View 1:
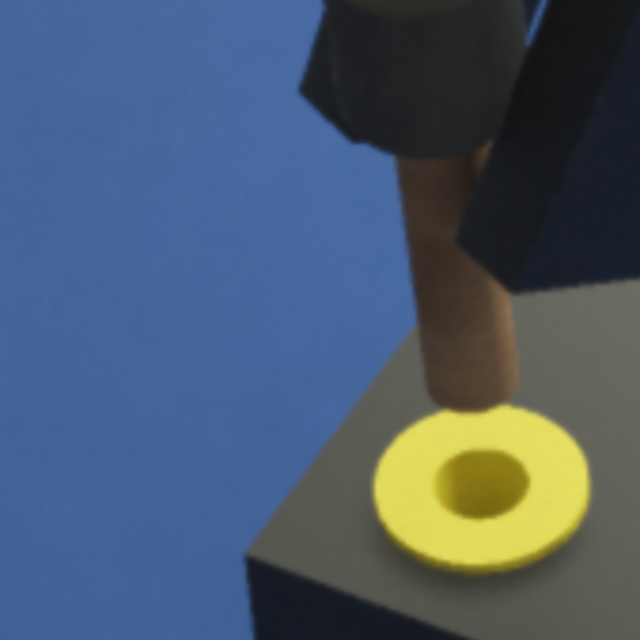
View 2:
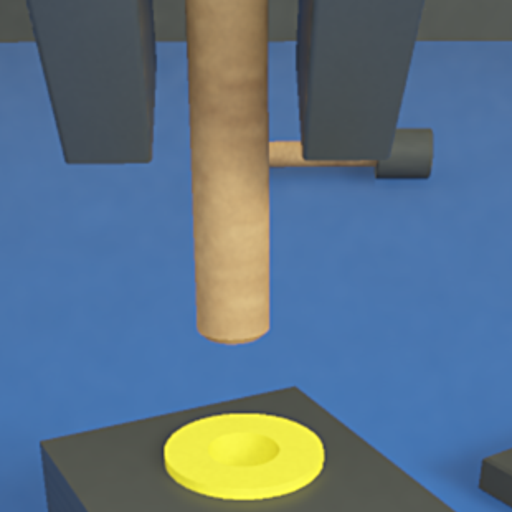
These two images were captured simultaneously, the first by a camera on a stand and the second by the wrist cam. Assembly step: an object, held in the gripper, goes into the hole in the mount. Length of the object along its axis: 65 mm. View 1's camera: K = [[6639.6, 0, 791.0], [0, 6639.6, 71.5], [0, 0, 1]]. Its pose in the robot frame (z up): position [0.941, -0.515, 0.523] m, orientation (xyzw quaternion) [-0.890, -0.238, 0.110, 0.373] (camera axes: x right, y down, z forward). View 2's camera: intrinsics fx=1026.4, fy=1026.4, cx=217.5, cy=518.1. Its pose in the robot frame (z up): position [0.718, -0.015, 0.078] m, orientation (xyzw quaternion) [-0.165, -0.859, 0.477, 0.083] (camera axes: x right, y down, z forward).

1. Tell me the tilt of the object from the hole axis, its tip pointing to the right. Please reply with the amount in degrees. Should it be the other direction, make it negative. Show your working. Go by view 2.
Tip at [233, 334]
30 mm back along its center line: [228, 91]
If it were straight, that would be at [231, 93]
The difference has a component of 2.9 px to the left
At about 8.45 px/mm, that's 2.9 / 8.45 = 0.3 mm
Its top leans asin(0.3 / 30) = 1° that way, so its tip points to the right
So: 1
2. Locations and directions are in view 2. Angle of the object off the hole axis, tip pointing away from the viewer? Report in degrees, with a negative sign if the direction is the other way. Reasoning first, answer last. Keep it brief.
If it were straight, the object would be seen about 68° from end-on
It's seen about 71° from end-on
Its top leans 71 - 68 = 3° away from the viewer, so its tip points toward the viewer
So: -3
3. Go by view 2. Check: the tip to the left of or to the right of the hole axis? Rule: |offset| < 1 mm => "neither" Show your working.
Tip at [233, 334], hole at [243, 449]
Gap along the axis ≈ 16.8 mm
Pushed straight in, it lands at [233, 446]
Its miss has a component of 9.7 px to the left
Scale that way ≈ 7.07 px/mm
Offset = 9.7 / 7.07 = 1.4 mm
So: Left
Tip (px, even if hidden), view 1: [473, 385]
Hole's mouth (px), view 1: [481, 483]
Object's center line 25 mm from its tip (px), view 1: [451, 221]
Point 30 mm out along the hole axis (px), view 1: [466, 284]
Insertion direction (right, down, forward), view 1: [0.02, 0.72, 0.70]
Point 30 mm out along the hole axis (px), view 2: [243, 238]
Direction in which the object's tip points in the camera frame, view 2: [0.03, 0.87, 0.49]
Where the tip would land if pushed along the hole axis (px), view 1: [481, 495]
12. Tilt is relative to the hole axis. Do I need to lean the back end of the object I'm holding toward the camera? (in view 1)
No.
